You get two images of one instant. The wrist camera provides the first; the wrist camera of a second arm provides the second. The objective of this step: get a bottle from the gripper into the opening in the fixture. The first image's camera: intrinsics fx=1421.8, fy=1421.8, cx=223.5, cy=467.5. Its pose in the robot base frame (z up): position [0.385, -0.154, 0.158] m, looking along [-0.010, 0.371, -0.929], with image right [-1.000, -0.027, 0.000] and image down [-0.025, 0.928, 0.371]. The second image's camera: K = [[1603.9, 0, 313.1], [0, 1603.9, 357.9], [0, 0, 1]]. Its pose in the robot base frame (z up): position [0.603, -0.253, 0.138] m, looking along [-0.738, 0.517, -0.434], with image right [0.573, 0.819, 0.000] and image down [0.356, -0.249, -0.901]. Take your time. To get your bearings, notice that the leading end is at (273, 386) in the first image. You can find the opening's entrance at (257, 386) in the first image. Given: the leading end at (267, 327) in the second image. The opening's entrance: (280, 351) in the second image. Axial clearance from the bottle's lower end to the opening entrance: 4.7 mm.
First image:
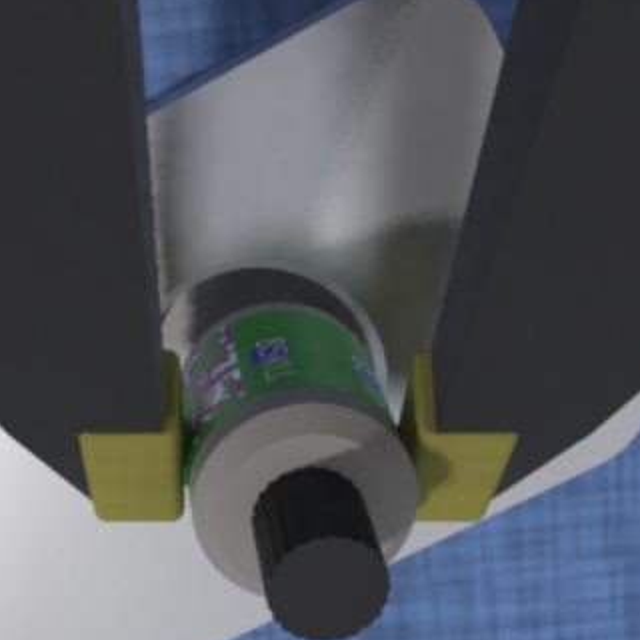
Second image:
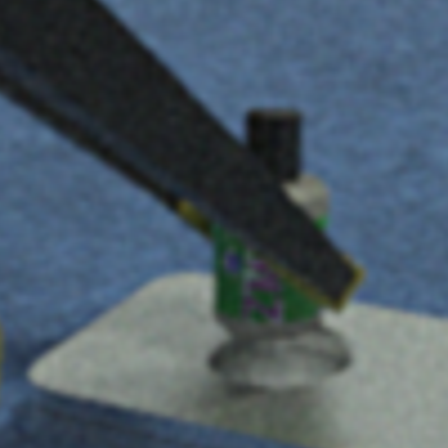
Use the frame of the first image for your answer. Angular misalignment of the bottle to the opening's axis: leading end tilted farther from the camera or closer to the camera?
Closer
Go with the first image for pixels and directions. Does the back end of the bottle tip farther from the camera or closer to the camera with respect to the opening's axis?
Farther
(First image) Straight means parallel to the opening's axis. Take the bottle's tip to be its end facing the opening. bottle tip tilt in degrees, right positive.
-4
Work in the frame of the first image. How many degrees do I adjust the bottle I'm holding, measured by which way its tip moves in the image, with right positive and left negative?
4°
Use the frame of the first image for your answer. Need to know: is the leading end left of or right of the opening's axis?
Right
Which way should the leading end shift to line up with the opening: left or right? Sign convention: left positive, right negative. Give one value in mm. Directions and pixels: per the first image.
1.7
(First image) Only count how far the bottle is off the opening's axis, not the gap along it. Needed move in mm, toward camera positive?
-1.5 mm
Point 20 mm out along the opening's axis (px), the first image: (262, 452)
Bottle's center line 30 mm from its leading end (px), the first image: (312, 529)
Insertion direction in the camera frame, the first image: [0.00, -0.37, 0.93]
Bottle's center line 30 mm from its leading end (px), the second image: (272, 166)
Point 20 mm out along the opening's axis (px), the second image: (279, 251)
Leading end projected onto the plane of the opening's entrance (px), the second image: (267, 351)
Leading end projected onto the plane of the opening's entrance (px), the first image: (271, 372)
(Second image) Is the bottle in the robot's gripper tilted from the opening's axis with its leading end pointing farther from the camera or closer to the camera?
Closer
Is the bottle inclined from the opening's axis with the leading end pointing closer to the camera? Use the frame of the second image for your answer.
Yes
